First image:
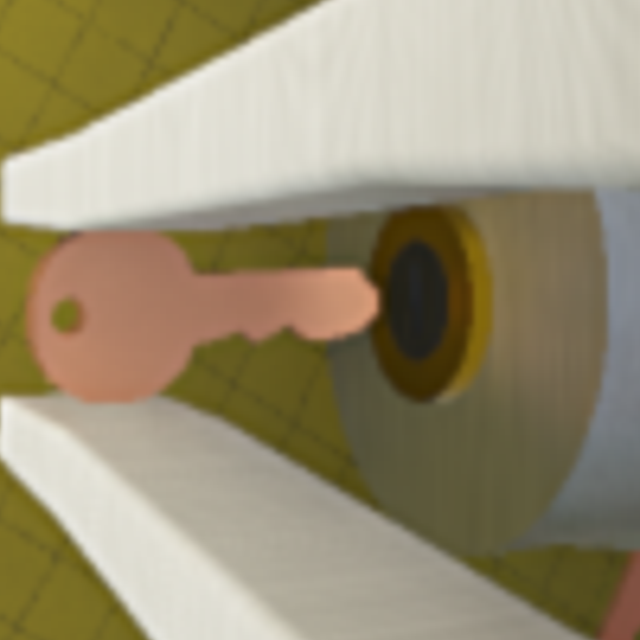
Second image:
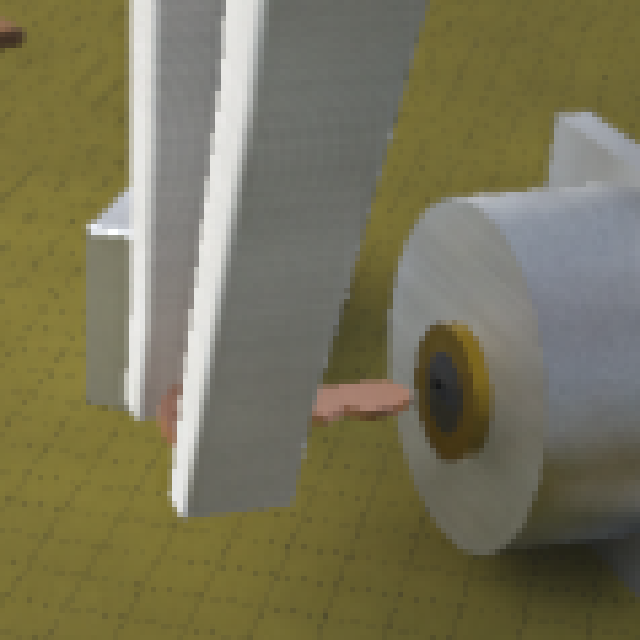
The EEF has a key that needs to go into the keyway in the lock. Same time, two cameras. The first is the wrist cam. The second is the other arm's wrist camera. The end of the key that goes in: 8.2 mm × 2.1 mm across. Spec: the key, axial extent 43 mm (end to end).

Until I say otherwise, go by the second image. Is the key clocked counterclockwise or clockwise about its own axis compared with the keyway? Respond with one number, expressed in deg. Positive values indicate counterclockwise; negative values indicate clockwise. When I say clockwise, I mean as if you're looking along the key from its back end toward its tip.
-10
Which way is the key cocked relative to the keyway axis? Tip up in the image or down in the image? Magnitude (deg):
0 degrees
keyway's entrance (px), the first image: (416, 300)
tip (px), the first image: (372, 303)
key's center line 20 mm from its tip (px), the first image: (223, 309)
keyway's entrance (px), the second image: (444, 393)
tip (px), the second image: (408, 396)
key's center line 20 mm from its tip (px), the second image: (296, 410)
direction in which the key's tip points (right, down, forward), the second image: [0.97, -0.13, 0.22]
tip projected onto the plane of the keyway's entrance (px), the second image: (444, 392)
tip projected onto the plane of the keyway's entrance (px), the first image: (417, 300)
